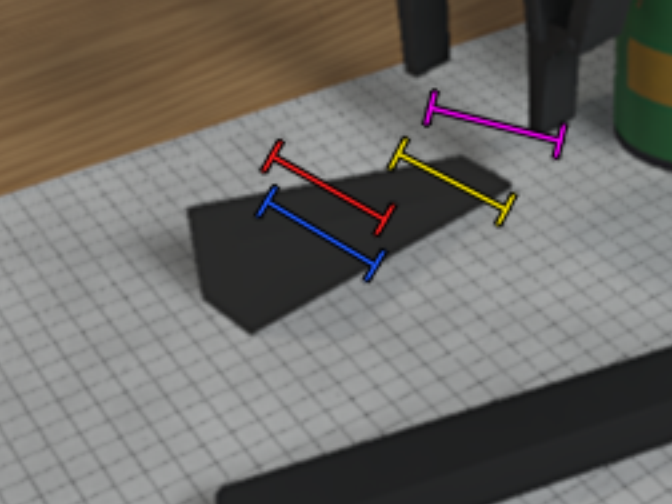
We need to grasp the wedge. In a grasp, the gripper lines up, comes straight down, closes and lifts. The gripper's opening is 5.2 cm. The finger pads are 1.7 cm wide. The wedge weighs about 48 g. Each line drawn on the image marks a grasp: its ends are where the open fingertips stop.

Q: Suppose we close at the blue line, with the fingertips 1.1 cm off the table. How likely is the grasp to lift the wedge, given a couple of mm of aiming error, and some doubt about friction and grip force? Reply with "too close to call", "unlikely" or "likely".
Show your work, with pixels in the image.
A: Open fingertips: [266, 201] and [375, 265]
Way in: clear.
The fingers overlap it by 1.5 cm from their tips.
Width at the pads: 2.5 cm
Once gripped, the pads press on it head-on.
Weight: about 48 g
Center of mass: [326, 231], 0.1 cm horizontally from the middle of where it's gripped
The pads can hold that.
Answer: likely
